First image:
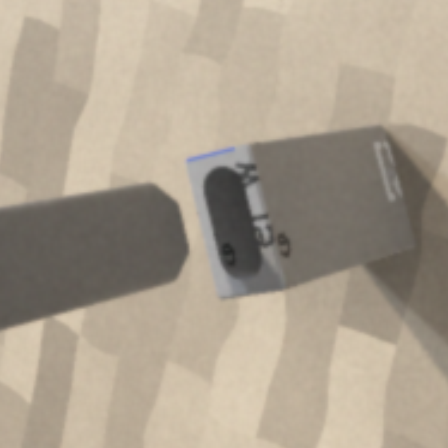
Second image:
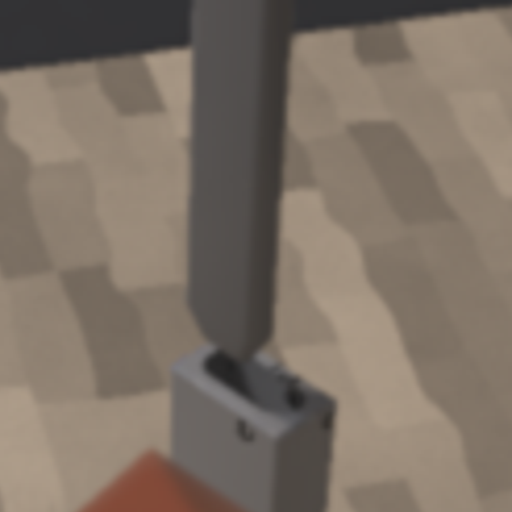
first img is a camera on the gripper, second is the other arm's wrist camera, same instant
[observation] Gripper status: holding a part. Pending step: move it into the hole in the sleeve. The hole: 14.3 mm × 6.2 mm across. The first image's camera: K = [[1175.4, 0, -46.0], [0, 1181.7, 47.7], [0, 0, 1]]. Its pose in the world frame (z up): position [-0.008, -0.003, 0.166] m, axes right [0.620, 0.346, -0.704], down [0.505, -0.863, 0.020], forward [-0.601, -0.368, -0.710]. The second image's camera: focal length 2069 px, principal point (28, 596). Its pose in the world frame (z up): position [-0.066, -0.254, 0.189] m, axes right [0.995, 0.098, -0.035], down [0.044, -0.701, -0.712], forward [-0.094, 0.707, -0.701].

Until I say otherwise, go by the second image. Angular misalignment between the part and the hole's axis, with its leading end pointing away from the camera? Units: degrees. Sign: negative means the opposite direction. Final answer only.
0

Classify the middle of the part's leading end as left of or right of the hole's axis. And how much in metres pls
left, 0.003 m

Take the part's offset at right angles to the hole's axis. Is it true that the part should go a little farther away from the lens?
Yes

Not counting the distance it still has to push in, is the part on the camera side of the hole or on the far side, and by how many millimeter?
On the camera side, 2 mm.

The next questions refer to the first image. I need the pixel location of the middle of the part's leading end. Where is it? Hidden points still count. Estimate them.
(176, 228)

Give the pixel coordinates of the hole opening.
(232, 222)

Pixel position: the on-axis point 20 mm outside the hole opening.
(137, 245)

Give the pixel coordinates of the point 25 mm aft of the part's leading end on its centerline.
(44, 257)

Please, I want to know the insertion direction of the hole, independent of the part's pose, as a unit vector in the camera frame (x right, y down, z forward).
[0.70, -0.02, 0.71]

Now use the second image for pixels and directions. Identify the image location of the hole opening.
(253, 381)

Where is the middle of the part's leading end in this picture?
(228, 345)

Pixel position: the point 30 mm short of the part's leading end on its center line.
(237, 113)

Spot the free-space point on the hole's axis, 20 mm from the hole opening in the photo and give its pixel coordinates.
(261, 238)

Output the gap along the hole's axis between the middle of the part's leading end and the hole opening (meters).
0.007 m

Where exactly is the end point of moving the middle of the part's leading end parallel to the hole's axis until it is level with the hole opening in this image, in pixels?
(226, 391)

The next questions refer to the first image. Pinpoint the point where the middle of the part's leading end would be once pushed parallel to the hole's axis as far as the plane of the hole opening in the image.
(206, 221)

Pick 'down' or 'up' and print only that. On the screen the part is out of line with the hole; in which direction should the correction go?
down

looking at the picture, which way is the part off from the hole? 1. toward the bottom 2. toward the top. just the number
2
